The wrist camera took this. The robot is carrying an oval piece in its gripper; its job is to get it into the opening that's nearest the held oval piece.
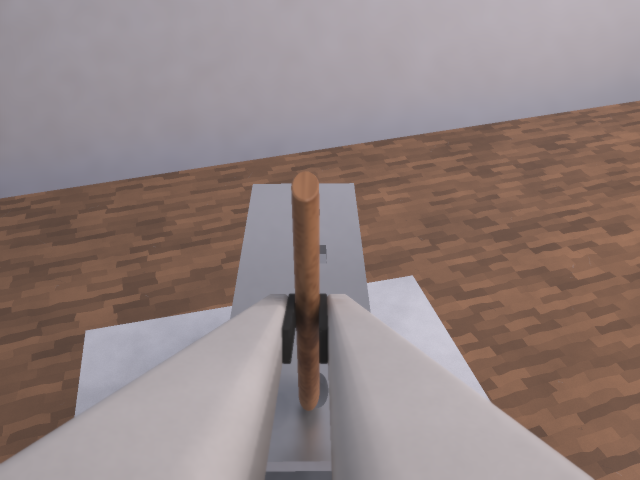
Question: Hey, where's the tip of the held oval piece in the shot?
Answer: (308, 393)
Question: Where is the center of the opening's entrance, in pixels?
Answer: (317, 389)
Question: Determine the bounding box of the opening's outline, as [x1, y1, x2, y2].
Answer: [306, 372, 328, 407]
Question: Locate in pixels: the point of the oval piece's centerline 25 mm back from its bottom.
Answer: (307, 337)
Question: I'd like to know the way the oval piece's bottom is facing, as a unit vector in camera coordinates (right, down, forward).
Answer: [0.00, 0.81, 0.58]
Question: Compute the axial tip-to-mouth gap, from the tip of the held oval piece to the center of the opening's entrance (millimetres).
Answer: 4.4
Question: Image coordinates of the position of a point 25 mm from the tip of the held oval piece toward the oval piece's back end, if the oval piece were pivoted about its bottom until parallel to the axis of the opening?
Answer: (307, 337)
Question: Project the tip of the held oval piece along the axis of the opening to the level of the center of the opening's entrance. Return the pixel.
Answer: (309, 402)
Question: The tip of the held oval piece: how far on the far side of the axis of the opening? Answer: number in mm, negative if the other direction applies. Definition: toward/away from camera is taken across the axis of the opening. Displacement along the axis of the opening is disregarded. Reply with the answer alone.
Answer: -5.0
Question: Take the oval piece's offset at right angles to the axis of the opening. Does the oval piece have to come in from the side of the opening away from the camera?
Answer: No
